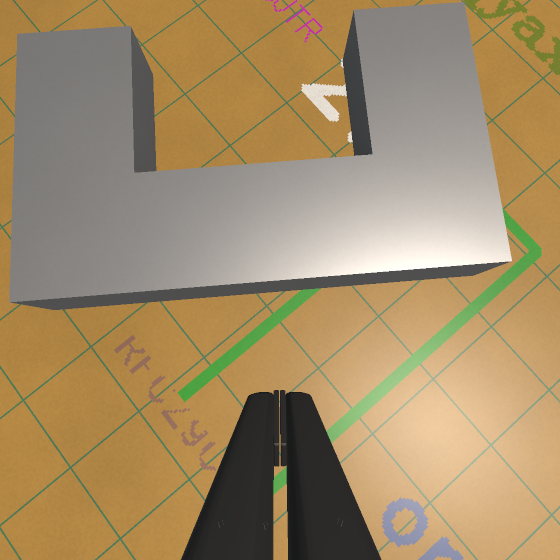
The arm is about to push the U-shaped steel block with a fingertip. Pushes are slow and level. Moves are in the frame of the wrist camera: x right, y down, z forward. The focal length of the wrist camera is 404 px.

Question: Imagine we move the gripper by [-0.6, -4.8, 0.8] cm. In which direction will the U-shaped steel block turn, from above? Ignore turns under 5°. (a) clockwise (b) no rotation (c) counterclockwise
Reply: b

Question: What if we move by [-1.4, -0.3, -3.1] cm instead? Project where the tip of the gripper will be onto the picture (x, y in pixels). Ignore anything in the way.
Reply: [199, 439]
